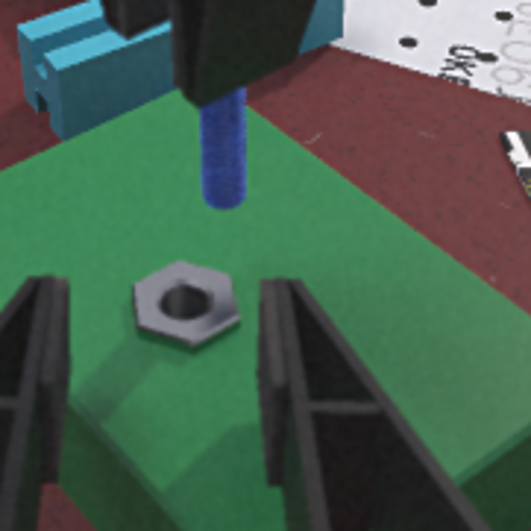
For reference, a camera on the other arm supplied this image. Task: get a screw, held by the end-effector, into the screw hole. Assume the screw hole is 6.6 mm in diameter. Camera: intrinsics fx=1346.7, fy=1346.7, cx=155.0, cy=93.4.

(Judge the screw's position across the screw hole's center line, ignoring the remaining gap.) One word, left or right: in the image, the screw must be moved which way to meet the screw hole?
left
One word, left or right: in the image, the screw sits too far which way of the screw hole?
right
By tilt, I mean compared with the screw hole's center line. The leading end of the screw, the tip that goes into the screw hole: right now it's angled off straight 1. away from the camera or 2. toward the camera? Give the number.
1
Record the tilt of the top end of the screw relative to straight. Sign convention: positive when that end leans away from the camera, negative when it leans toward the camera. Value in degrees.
-6.1°
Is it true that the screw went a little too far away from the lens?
Yes
